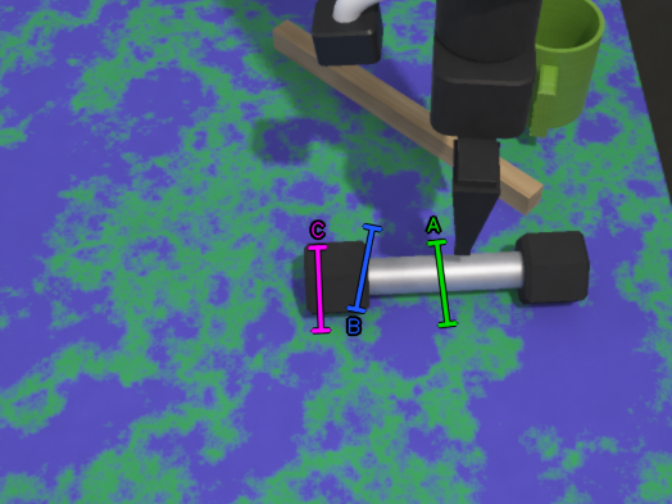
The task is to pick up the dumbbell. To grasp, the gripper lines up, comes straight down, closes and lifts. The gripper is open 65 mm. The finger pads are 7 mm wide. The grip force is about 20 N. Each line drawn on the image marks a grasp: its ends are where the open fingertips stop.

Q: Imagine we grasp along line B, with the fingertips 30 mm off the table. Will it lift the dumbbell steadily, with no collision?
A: No
